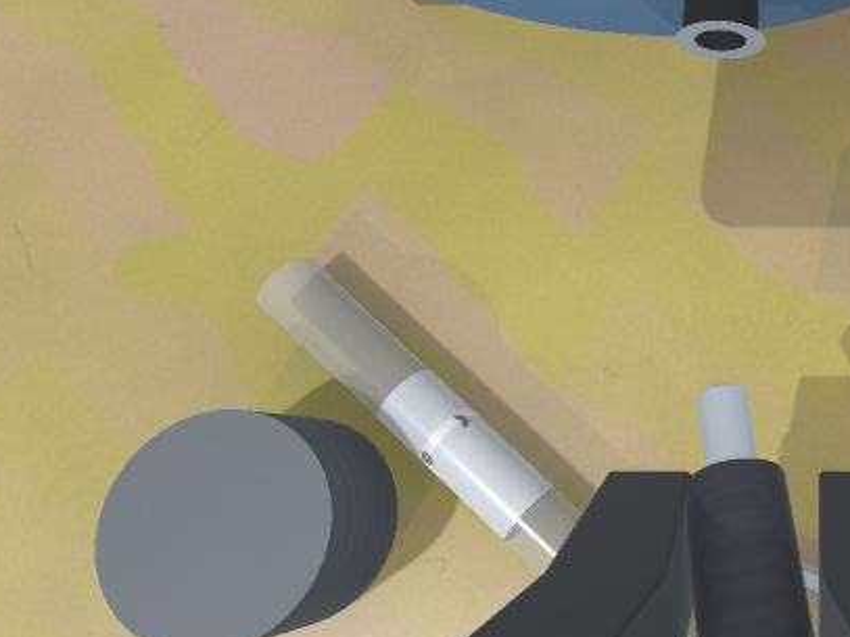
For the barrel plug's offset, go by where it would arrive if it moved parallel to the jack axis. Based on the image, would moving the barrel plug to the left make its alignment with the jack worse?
No
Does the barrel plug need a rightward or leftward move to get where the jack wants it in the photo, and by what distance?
Leftward, 1.0 mm
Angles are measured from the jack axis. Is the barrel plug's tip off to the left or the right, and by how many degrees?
The left, 8°
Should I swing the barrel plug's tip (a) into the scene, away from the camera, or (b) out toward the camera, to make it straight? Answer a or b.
b
